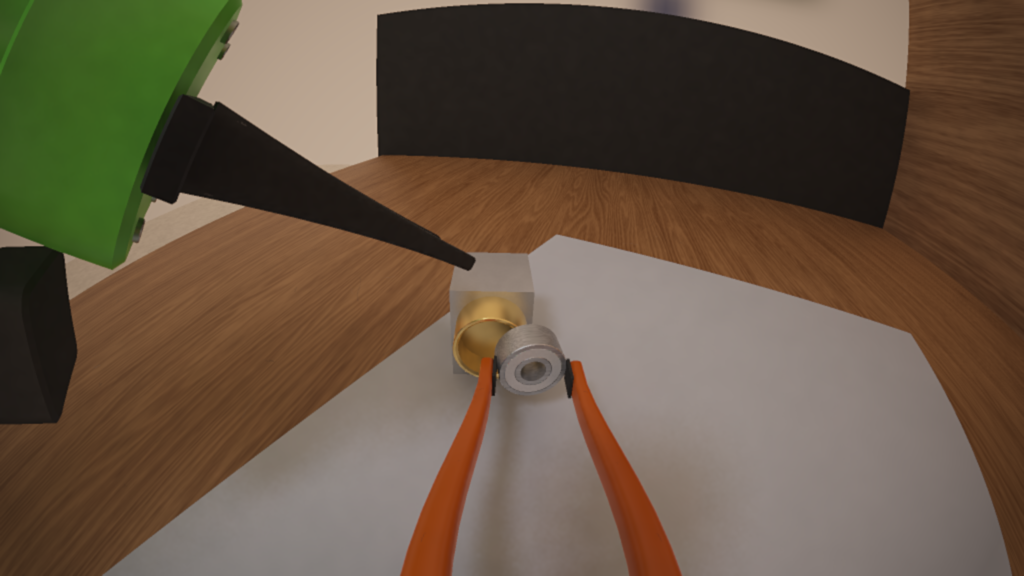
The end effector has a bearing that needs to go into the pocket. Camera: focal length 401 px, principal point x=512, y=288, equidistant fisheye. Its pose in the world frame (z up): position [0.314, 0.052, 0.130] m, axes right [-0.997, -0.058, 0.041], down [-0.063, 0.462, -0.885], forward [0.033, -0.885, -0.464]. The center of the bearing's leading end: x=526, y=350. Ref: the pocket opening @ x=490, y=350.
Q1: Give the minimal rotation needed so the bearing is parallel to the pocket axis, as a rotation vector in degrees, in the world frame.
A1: [3, 0, -8]

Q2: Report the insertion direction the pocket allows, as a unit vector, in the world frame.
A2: [0.09, -1.00, 0.00]

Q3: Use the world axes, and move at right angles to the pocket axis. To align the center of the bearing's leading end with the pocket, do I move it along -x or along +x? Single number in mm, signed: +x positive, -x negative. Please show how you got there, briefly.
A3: Move right ≈ -15.1 mm, along [-0.99, -0.09, 0.08]
Move to the far side ≈ 0.6 mm, along [-0.08, -0.01, -1.00]
x: -15.1 × -0.99 + 0.6 × -0.08 = 14.9 mm
Answer: 14.9

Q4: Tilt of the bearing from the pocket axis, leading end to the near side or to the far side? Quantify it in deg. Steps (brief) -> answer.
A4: If it were straight, the bearing would be seen about 37° from end-on
It's seen about 41° from end-on
Its tail end leans 41 - 37 = 4° to the far side, so its leading end points to the near side
Answer: 4° to the near side

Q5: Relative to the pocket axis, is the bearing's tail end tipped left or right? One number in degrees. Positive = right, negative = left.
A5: 7

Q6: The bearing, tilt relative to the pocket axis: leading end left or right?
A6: Left

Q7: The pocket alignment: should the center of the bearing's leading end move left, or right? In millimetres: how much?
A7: 15.1 mm left

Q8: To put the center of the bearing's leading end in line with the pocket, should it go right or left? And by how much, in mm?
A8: 15.1 mm left

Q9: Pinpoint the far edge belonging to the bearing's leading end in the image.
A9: x=527, y=374

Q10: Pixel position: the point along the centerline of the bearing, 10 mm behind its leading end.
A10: x=531, y=366

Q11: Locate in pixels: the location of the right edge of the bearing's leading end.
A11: x=558, y=346

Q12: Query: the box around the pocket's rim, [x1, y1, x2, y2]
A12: [457, 322, 524, 375]

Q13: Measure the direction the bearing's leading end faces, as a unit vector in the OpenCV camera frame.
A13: [-0.17, -0.50, 0.85]

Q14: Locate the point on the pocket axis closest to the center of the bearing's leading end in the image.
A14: x=490, y=353

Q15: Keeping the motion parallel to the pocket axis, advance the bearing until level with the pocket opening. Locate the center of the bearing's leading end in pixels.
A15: x=526, y=347
